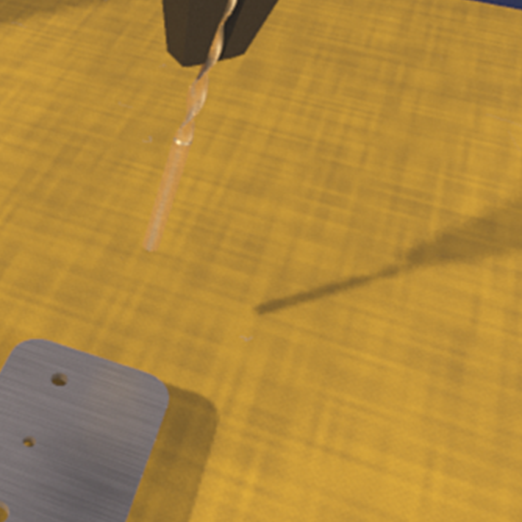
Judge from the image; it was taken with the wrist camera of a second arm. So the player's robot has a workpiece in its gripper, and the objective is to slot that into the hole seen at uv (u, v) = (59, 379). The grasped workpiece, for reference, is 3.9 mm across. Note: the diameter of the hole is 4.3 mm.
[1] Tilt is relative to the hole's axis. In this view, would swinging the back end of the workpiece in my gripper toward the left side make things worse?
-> No
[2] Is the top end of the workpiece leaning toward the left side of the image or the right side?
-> Right side
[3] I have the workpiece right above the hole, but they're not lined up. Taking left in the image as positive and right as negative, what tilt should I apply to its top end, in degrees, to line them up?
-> 3°
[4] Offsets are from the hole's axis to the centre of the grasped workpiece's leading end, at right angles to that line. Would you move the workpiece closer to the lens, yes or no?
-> Yes
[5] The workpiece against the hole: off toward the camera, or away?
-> away
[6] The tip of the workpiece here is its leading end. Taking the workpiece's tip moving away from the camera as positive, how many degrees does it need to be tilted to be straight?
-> 2°
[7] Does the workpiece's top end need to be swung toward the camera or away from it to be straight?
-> The top end needs to be swung toward the camera.
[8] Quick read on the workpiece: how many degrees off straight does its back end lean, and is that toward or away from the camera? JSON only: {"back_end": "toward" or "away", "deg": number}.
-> {"back_end": "away", "deg": 2}
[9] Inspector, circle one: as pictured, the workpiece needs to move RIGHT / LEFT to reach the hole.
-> Left
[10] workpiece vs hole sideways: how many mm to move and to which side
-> 15.1 mm, left
